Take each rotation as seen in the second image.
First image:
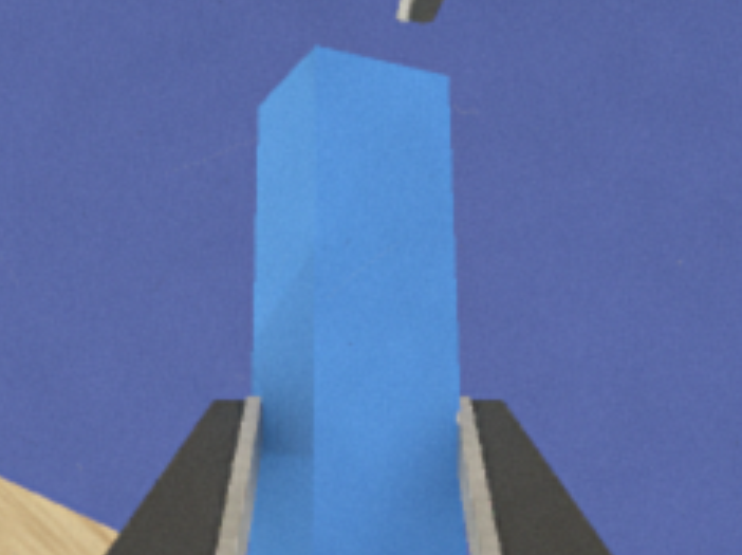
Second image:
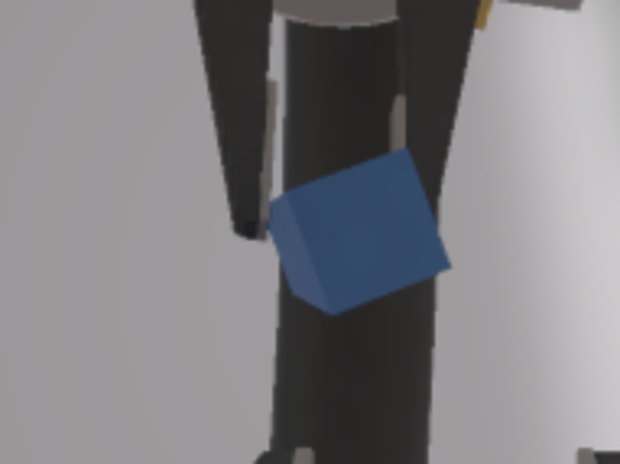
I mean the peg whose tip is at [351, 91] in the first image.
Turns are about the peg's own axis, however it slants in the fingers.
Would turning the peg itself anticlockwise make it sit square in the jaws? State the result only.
no
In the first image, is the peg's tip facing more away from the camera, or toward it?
away
